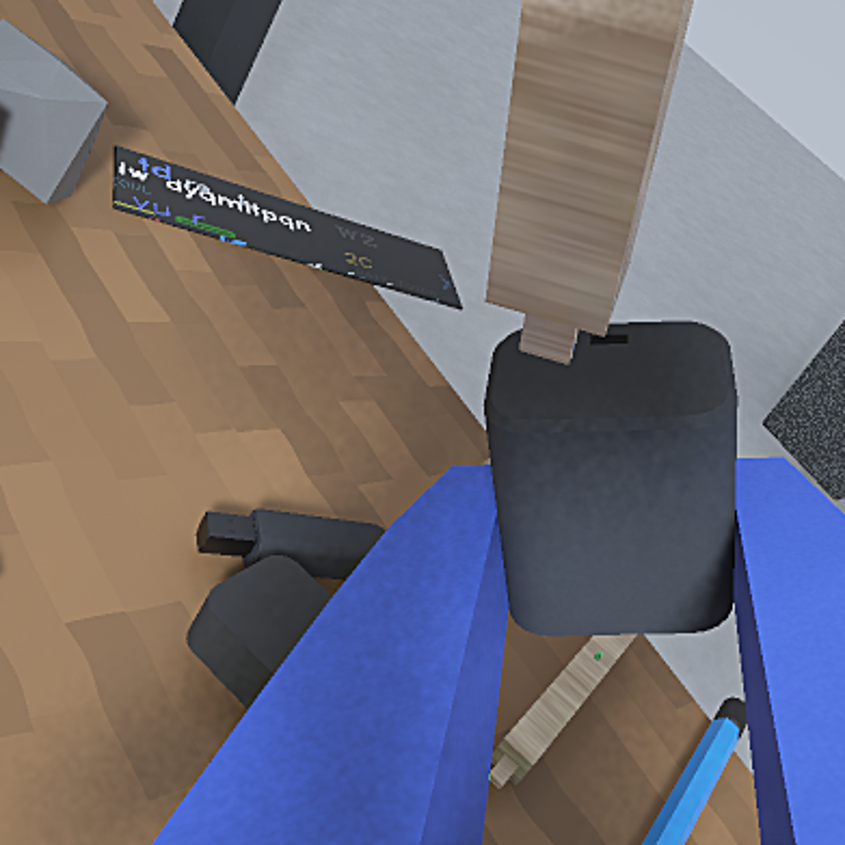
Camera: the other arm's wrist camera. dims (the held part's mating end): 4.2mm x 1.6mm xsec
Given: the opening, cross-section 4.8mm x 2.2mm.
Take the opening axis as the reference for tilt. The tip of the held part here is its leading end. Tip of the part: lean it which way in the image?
Right
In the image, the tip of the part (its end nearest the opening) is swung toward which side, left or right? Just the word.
left
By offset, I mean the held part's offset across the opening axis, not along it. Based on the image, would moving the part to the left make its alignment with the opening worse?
Yes
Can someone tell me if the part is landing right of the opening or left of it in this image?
It's landing left of it.
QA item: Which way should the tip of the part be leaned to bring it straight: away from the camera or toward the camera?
The tip should be leaned 15° toward the camera.
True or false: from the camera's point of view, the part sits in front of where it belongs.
True
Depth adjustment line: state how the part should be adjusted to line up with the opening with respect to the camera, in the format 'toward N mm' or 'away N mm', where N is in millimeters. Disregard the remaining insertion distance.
away 45 mm
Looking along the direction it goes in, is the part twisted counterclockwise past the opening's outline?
No.
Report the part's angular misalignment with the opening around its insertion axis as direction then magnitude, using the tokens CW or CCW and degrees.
CW 12
